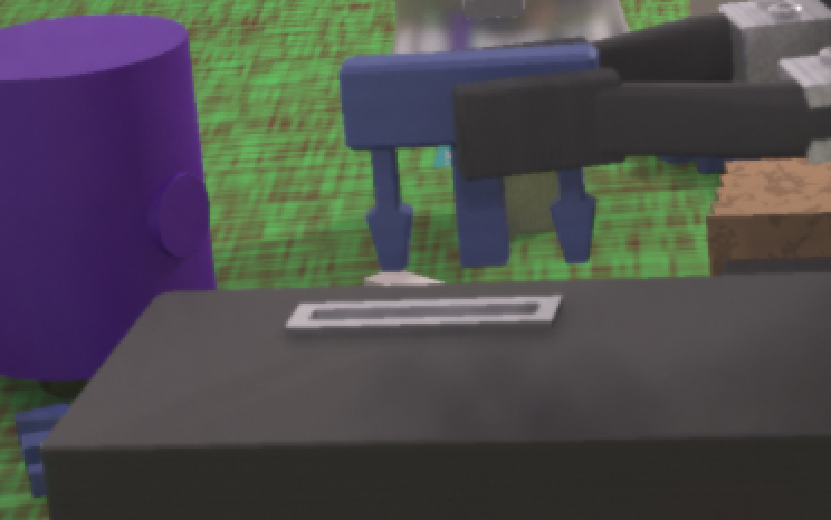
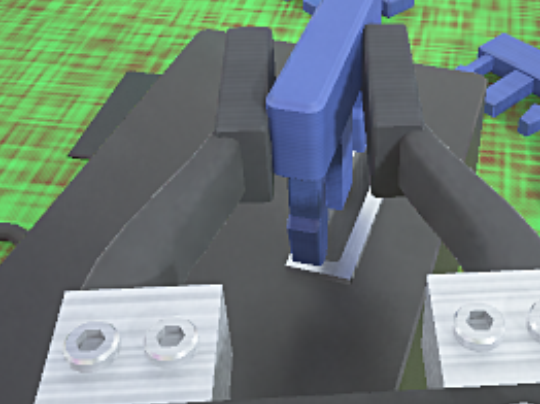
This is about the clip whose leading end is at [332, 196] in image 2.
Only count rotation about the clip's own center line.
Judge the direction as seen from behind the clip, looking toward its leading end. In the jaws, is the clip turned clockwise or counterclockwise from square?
clockwise

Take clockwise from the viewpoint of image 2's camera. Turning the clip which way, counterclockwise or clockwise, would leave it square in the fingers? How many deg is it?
17° counterclockwise

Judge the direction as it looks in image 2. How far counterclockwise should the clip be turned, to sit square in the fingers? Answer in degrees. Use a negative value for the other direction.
17
